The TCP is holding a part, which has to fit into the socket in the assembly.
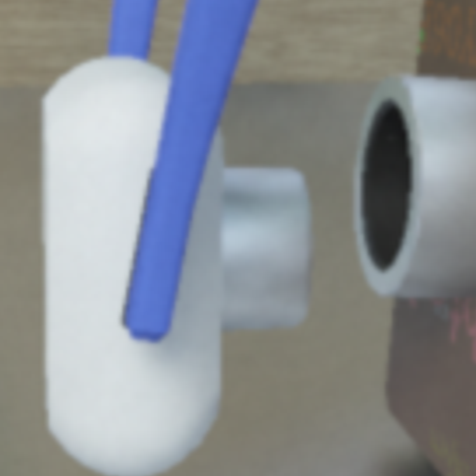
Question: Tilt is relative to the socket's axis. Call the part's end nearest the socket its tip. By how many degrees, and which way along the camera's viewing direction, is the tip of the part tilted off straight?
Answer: 3° toward the camera

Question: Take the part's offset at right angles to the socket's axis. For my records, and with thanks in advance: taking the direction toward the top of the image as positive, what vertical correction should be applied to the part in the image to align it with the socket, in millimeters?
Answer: +10.6 mm

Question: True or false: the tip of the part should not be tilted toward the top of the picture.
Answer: True

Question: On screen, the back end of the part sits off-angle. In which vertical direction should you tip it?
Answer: Up

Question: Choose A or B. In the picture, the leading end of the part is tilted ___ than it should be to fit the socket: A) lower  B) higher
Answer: B
